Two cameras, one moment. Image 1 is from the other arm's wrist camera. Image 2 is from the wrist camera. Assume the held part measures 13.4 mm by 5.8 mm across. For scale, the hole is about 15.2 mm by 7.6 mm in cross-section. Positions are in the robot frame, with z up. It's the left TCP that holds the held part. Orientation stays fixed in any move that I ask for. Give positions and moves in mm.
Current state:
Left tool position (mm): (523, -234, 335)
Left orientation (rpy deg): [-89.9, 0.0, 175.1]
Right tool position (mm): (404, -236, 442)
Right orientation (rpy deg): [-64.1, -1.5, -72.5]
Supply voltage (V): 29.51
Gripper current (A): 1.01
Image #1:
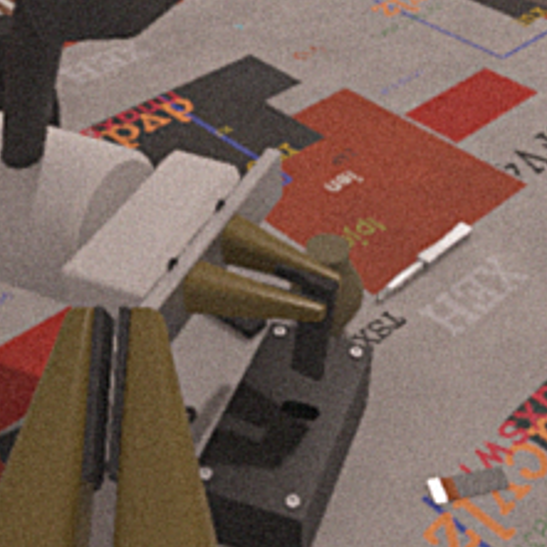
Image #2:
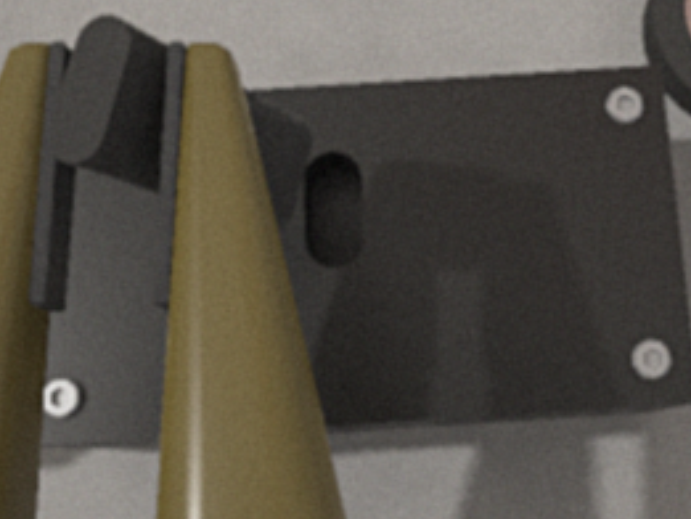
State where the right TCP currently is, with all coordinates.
(404, -236, 442)
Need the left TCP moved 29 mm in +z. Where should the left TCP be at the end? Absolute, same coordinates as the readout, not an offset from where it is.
(523, -234, 364)
